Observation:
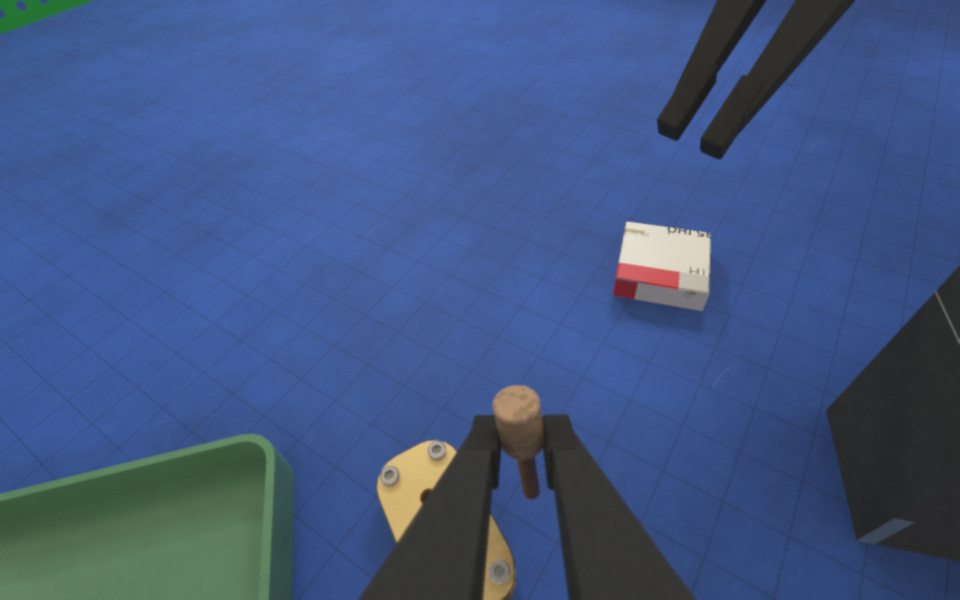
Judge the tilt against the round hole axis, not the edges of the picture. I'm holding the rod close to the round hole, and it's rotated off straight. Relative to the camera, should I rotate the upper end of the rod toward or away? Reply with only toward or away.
toward
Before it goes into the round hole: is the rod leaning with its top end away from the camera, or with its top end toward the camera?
away
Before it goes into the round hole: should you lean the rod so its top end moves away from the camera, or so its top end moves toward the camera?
toward
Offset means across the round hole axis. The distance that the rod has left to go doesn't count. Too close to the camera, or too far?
Too close.
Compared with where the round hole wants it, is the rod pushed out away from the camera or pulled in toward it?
Pulled in
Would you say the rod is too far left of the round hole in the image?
No
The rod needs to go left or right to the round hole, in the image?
Left
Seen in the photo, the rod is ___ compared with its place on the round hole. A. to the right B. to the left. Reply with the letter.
A
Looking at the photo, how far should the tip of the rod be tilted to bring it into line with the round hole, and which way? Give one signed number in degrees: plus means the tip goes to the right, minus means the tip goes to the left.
-2.7°
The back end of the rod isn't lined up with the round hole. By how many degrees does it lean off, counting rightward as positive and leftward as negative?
-2.7°
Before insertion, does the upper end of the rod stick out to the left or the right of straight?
left
